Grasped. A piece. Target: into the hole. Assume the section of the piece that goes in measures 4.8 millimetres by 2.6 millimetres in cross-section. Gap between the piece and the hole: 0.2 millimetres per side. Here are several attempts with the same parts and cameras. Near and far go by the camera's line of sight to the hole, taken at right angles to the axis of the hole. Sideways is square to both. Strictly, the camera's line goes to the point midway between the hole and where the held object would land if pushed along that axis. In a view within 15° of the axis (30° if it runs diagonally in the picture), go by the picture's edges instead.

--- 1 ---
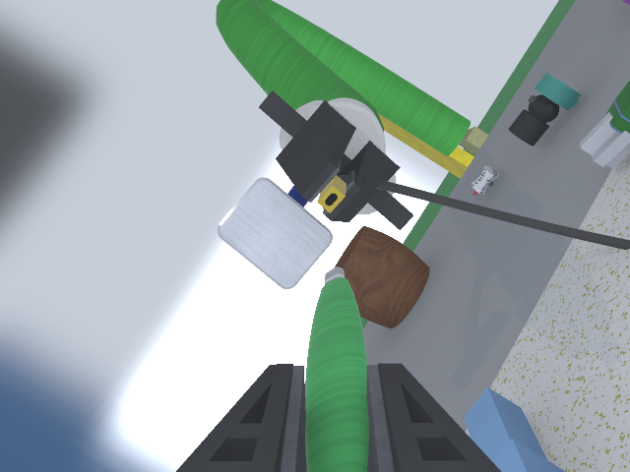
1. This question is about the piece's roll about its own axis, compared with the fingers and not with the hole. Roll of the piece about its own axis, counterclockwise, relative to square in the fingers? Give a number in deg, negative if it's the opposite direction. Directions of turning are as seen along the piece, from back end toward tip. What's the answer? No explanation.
29
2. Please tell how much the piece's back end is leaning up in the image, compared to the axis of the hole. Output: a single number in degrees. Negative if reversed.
-2
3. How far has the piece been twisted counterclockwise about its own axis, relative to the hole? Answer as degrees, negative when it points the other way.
-19
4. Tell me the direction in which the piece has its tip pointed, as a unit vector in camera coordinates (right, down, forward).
[0.02, -0.31, 0.95]

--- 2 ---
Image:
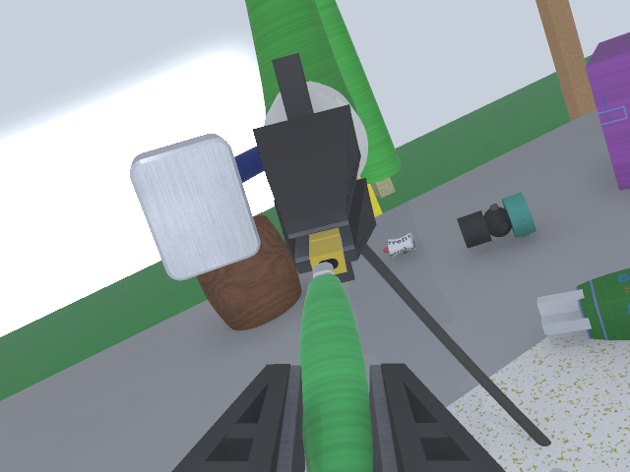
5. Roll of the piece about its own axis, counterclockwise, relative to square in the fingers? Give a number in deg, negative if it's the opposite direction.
13
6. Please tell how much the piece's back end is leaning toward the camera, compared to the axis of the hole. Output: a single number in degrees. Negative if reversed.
0
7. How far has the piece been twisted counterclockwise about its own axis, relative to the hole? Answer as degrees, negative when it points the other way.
0
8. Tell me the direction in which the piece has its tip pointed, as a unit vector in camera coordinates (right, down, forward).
[-0.03, -0.34, 0.94]

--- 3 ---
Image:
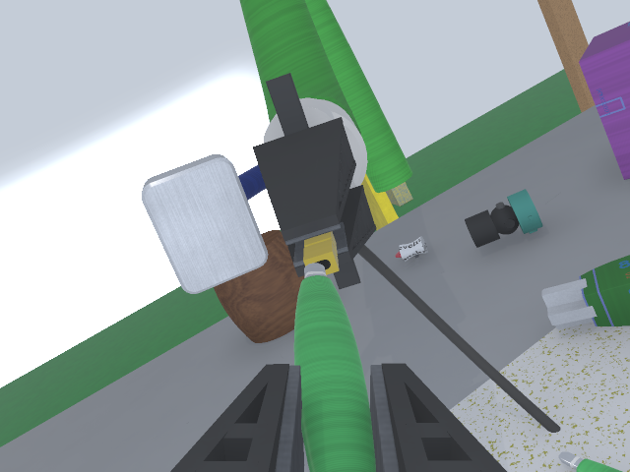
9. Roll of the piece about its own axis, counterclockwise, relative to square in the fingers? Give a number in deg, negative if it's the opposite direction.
0
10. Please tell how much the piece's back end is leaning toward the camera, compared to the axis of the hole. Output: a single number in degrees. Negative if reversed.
-1
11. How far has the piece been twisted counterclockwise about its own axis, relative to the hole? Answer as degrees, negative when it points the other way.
-17
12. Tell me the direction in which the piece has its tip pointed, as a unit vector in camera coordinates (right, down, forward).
[-0.06, -0.33, 0.94]

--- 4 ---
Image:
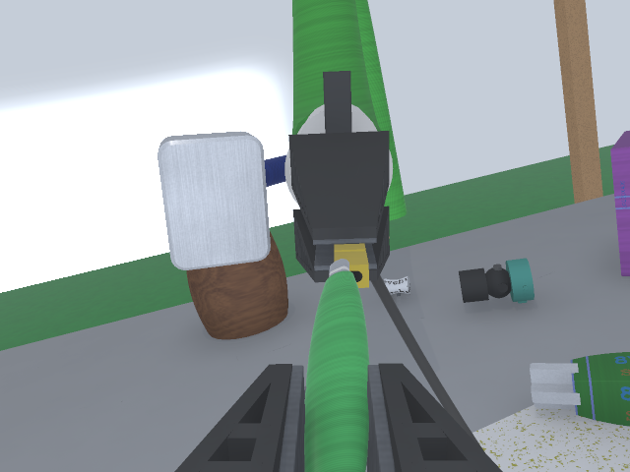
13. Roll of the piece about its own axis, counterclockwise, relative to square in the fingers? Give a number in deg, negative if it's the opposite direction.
26
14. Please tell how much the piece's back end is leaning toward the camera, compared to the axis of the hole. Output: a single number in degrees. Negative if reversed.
-4
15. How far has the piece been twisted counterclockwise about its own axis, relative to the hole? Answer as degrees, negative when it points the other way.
25
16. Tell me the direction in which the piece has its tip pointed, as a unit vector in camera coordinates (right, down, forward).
[0.05, -0.35, 0.94]

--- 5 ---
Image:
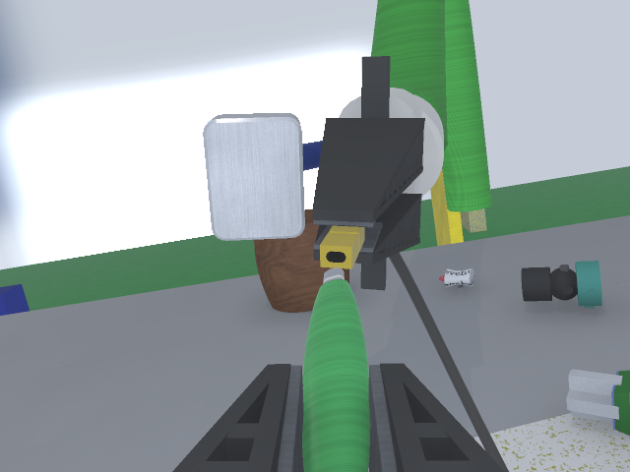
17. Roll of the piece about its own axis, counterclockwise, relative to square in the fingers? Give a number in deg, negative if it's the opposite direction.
16
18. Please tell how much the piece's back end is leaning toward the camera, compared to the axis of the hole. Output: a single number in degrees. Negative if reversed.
5
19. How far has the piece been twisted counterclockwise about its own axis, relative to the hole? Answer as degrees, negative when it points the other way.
16
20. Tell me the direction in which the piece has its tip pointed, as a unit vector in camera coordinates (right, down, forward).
[0.02, -0.31, 0.95]

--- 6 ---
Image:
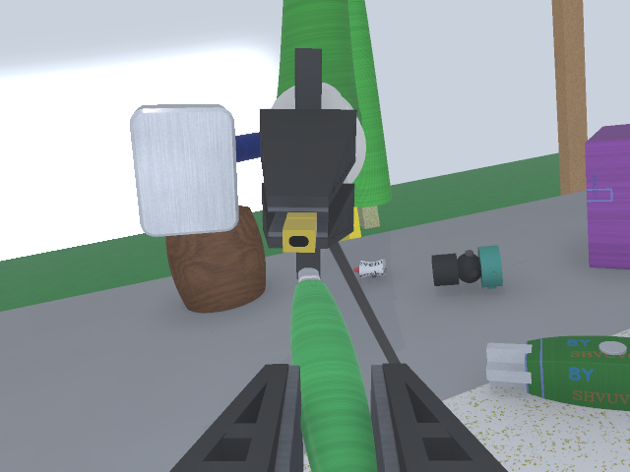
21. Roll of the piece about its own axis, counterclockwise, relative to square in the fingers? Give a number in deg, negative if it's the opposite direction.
0
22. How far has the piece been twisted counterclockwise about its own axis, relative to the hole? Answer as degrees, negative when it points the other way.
2
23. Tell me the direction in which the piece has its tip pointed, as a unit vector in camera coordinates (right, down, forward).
[-0.09, -0.31, 0.95]

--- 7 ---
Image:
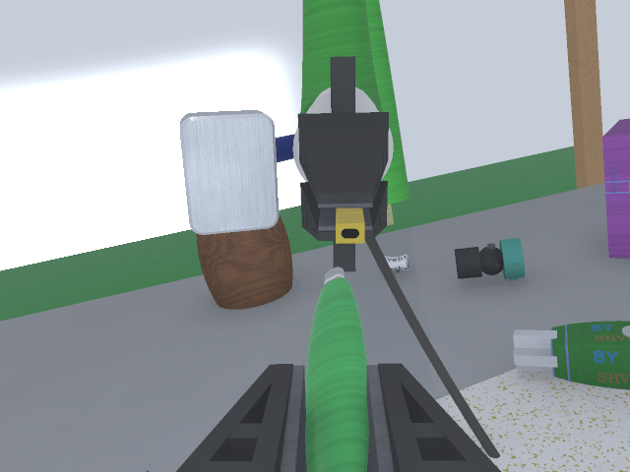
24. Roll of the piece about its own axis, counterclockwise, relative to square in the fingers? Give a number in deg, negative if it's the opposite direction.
29
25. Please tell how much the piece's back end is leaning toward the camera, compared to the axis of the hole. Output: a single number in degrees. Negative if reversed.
0
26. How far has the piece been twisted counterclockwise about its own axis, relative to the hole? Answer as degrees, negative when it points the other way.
29
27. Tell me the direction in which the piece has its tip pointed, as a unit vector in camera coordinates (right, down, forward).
[0.02, -0.31, 0.95]
